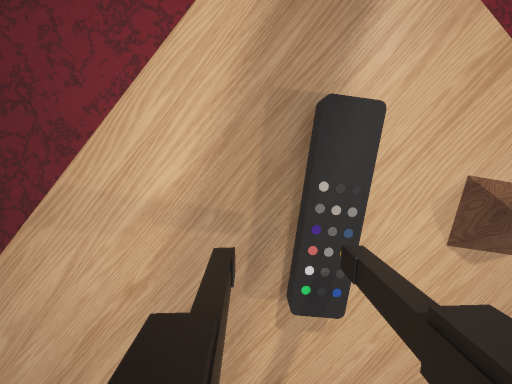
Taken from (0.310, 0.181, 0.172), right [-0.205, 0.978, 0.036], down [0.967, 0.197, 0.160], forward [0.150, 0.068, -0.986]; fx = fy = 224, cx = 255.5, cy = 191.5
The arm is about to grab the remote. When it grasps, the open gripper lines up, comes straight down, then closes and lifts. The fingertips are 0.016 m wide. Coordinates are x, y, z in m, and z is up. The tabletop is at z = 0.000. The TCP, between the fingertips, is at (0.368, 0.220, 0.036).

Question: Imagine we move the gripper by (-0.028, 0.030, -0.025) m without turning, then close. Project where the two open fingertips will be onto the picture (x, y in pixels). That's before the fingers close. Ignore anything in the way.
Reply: (283, 215) and (374, 214)

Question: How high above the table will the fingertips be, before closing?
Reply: 0.011 m

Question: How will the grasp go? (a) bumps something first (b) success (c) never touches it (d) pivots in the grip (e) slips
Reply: b

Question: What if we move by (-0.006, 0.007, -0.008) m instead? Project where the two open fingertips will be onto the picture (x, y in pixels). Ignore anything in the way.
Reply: (248, 247) and (348, 245)
